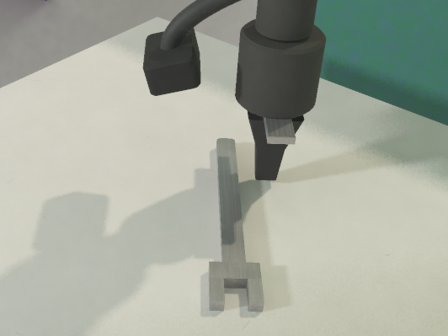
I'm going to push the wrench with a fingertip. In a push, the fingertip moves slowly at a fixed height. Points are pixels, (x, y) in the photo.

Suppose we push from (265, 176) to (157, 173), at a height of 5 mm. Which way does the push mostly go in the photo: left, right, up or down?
left

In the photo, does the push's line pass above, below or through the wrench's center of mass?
Above it

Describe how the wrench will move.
It slides, and turns counterclockwise by about 35° (seen from above).
